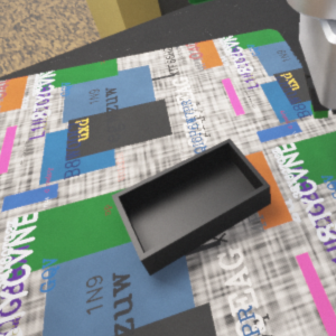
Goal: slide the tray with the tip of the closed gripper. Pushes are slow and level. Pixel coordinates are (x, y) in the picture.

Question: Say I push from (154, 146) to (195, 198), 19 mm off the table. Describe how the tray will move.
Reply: It slides along with almost no turn.

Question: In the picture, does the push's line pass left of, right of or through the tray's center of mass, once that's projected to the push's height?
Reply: Through it

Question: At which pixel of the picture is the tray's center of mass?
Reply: (194, 202)

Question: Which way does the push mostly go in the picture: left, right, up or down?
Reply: down
